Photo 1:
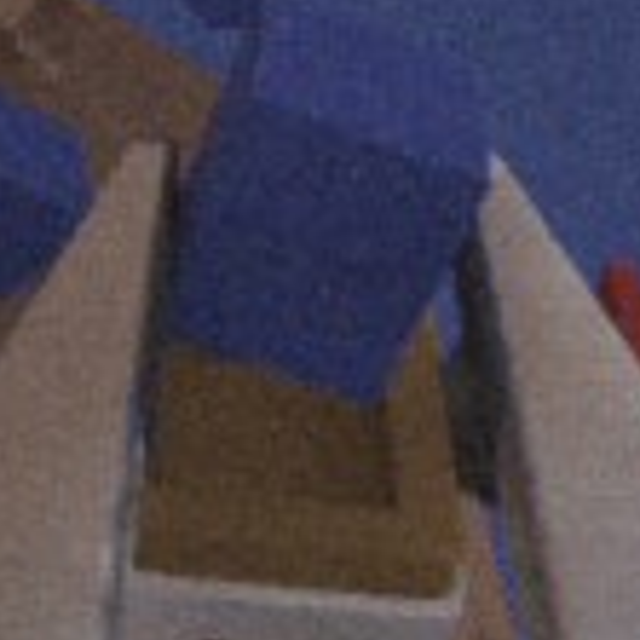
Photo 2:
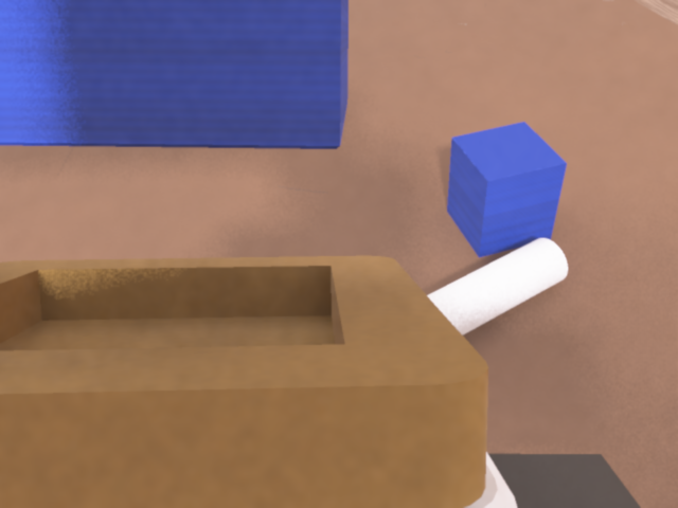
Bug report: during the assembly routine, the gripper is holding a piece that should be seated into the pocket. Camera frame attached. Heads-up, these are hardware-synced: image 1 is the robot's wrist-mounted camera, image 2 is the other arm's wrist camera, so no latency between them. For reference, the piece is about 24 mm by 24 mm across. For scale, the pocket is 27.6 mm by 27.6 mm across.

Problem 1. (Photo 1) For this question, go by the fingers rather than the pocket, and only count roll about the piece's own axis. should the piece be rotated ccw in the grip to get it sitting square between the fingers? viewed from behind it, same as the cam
yes
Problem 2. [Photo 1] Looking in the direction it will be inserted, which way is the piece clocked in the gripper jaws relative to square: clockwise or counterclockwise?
Clockwise
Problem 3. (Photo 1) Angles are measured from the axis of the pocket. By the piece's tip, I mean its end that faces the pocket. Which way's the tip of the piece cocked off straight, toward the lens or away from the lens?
Toward
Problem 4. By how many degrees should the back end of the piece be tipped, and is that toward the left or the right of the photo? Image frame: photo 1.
11°, toward the left.
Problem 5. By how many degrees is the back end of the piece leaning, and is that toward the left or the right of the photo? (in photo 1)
11°, toward the right.
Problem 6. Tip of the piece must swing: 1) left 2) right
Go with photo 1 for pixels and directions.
2
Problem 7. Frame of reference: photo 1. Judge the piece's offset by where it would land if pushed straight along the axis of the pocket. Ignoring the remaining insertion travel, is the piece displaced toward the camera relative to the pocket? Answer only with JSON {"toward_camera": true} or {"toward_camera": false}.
{"toward_camera": false}
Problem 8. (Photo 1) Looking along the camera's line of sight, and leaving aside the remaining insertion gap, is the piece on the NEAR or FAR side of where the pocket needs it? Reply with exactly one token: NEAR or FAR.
FAR
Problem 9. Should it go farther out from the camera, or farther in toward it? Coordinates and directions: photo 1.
Farther in toward the camera, 2.3 mm.
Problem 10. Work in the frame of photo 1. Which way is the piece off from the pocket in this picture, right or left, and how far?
Left, 2.3 mm
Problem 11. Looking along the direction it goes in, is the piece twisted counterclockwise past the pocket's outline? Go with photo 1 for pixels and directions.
No.
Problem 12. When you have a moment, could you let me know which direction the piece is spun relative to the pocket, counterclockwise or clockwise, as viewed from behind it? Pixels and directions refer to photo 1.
Clockwise
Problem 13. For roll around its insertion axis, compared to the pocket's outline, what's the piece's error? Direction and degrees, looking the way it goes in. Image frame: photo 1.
Clockwise 4°
